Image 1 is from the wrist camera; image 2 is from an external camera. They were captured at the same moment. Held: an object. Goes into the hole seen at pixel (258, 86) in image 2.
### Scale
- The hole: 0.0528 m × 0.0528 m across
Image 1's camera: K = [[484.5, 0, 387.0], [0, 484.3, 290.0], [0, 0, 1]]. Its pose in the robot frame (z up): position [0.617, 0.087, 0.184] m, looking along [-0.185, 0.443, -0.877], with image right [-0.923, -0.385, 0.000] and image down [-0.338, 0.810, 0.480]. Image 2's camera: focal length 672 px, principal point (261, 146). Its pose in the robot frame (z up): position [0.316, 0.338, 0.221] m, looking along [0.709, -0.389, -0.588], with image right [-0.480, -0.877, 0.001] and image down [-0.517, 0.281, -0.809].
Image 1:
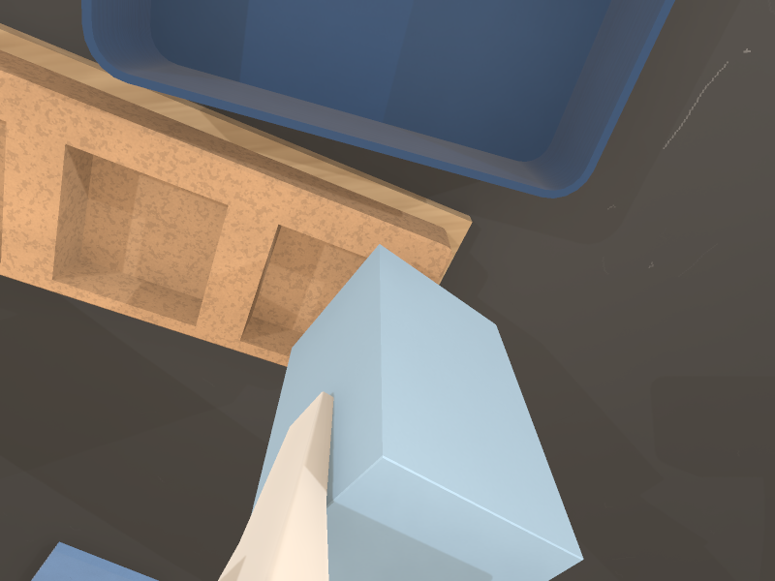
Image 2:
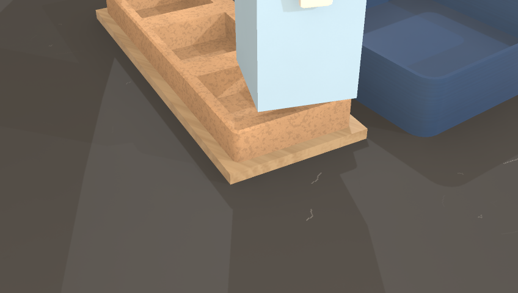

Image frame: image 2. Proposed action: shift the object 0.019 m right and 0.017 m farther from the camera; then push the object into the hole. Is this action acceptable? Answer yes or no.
No. That move goes the wrong way. Swing the object's back end 2 degrees farther from the camera, pivoting on its tip. Twist it 15 degrees counterclockwise, as seen from its back end. Shift the object 0.019 m left and 0.017 m farther from the camera. Then slide it straight in.

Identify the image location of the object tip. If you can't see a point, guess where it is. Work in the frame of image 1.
(392, 336)

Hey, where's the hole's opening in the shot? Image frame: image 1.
(325, 309)

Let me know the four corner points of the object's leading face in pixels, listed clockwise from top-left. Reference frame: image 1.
(379, 243), (495, 324), (403, 410), (291, 347)

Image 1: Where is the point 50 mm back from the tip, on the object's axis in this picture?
(398, 447)

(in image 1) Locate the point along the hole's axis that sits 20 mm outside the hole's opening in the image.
(319, 339)

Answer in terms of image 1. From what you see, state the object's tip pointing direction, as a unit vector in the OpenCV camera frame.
[-0.02, -0.51, 0.86]

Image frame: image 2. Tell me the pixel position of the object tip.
(294, 78)

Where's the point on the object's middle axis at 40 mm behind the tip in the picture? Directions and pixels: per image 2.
(296, 9)

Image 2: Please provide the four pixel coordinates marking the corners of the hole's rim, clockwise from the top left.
(196, 76), (276, 55), (323, 96), (238, 121)

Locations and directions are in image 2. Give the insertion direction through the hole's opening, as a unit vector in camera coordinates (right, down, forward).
[0.00, 0.81, 0.59]

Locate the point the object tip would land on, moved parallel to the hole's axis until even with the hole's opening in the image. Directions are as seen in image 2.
(293, 102)

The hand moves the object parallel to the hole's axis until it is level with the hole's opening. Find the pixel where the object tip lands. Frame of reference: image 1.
(392, 313)

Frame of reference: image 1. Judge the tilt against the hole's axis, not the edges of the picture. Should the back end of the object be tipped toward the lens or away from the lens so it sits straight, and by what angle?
Toward the lens, 2°

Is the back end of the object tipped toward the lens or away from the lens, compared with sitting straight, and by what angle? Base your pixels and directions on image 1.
Away from the lens, 2°
